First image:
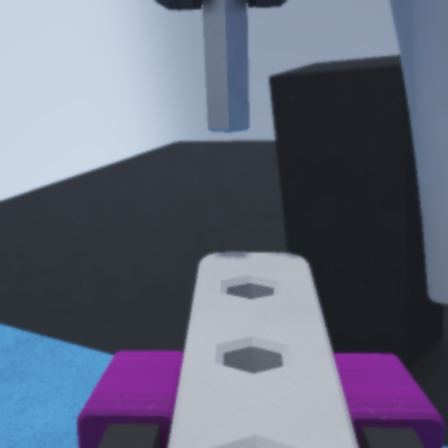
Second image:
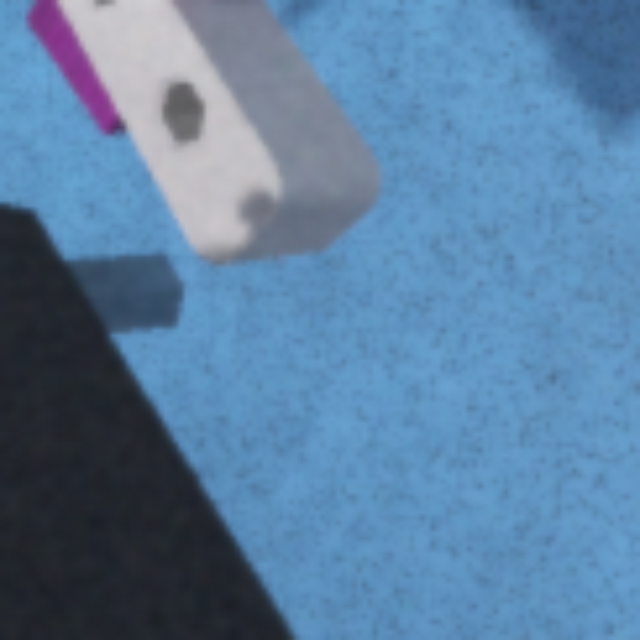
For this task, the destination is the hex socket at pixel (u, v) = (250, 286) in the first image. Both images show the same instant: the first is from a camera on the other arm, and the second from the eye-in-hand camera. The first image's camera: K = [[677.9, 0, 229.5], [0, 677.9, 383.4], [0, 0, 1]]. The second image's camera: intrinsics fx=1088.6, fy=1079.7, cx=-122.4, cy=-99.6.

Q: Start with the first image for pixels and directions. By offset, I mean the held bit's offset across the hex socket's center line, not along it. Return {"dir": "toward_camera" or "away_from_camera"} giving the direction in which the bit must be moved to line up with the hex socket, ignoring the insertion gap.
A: {"dir": "toward_camera"}
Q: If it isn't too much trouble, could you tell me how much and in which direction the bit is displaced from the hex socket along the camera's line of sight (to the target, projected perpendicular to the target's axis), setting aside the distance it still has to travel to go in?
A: 23.1 mm away from the camera
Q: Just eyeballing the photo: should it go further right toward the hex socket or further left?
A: It should go further right.
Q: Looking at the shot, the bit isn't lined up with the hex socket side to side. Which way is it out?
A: Left
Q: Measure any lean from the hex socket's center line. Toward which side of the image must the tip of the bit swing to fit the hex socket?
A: Left
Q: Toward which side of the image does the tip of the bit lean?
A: Right
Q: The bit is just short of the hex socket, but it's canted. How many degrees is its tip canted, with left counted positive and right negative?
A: -2°
